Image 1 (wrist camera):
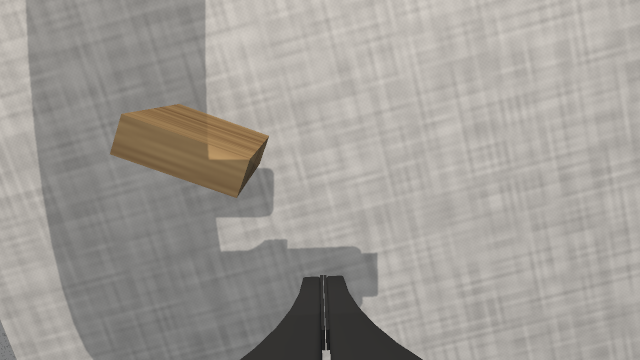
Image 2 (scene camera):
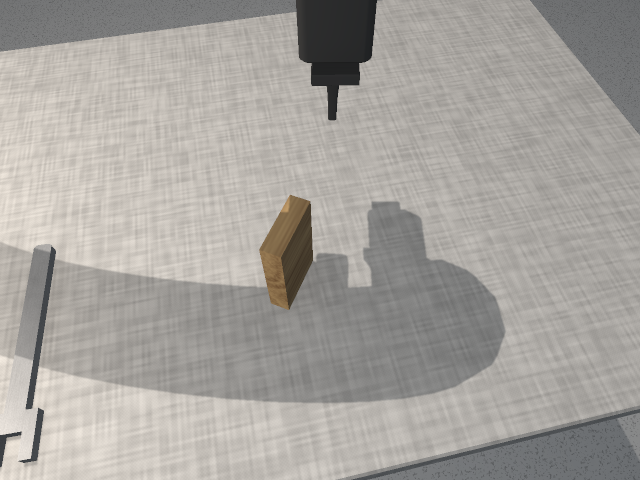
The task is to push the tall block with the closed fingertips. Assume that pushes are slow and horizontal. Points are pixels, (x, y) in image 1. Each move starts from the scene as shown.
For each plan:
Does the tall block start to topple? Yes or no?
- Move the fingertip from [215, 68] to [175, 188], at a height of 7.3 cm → Yes
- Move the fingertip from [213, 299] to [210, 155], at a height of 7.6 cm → Yes
